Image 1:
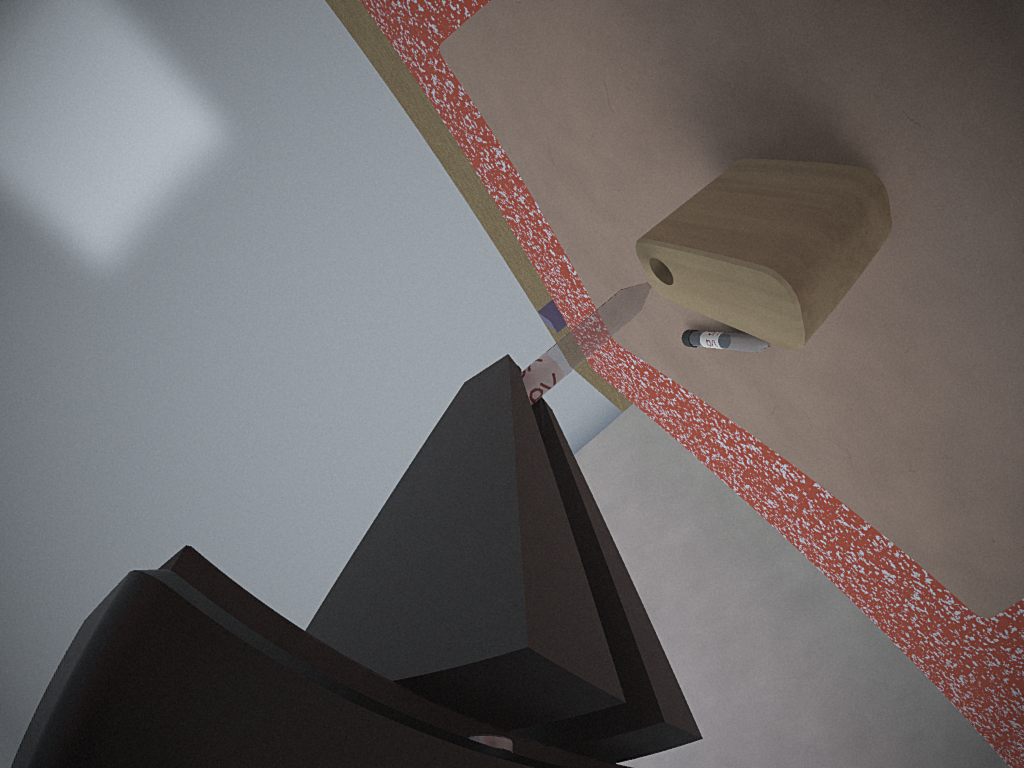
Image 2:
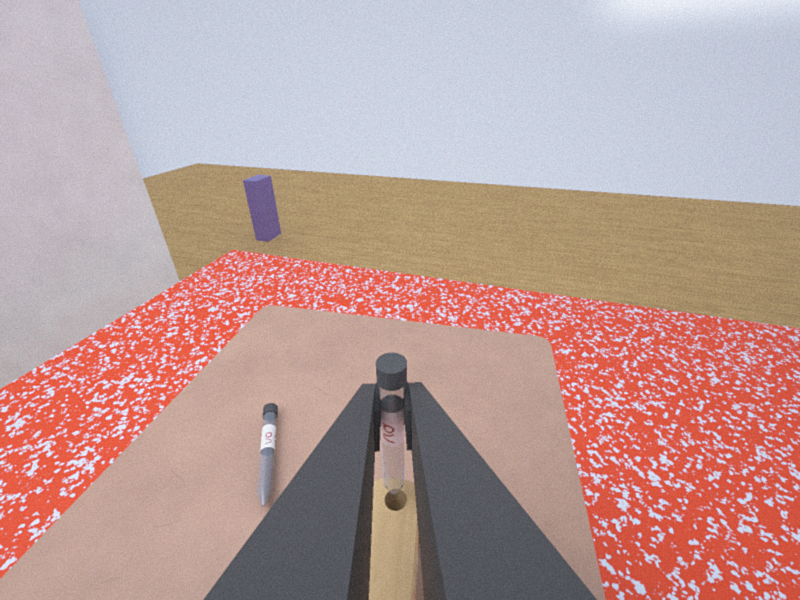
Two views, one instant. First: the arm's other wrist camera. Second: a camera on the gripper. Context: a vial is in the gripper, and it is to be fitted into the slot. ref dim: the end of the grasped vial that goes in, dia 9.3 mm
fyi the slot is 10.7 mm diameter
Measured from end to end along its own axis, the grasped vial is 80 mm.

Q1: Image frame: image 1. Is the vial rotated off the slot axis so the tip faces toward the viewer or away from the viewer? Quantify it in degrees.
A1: 0 deg
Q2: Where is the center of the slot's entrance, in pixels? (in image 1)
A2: (661, 271)
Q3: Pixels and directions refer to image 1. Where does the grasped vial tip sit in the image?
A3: (648, 285)
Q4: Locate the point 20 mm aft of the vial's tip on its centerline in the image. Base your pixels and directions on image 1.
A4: (602, 324)
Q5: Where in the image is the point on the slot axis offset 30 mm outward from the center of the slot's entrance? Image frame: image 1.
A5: (593, 329)
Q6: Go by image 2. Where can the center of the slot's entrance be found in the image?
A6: (395, 499)
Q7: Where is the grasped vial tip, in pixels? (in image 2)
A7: (394, 492)
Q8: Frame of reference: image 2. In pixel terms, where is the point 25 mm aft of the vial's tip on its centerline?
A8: (393, 458)
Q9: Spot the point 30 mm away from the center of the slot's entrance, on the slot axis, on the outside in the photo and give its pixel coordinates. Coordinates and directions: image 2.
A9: (394, 460)
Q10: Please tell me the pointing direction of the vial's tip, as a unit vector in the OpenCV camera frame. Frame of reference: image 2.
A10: [0.00, 0.85, 0.53]
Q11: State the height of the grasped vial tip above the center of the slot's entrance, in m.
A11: 0.0066
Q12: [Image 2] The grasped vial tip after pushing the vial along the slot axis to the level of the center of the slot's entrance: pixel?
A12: (394, 500)
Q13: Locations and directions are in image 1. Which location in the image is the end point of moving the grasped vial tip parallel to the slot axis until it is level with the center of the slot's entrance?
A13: (662, 273)
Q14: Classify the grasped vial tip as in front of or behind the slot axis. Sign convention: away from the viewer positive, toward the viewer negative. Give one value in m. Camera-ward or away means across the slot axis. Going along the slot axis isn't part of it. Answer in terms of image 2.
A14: -0.0003
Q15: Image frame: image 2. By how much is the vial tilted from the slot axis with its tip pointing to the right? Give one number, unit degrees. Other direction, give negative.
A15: 0
